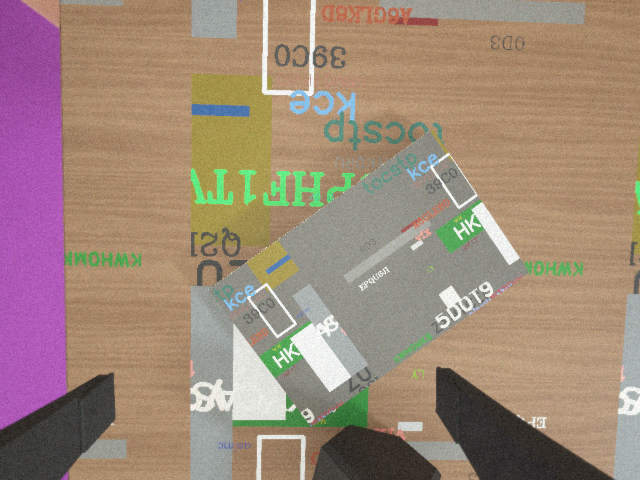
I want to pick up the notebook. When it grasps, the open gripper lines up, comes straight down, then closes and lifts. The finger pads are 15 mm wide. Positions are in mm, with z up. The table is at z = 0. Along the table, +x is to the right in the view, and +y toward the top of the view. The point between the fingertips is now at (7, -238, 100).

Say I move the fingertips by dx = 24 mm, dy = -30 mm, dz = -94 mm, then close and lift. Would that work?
No

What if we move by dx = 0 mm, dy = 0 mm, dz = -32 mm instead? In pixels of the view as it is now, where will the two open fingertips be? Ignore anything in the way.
(151, 360) and (411, 355)

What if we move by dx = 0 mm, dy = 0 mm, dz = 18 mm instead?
(85, 424) and (455, 416)

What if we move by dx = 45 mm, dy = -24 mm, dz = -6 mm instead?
(259, 455) and (557, 447)

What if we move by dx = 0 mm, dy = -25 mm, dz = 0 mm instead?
(117, 469) and (434, 461)

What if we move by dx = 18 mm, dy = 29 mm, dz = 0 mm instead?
(168, 307) and (491, 302)

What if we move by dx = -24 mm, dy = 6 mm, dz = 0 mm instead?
(37, 379) and (363, 373)

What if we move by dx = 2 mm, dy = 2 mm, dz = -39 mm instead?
(162, 350) and (412, 345)
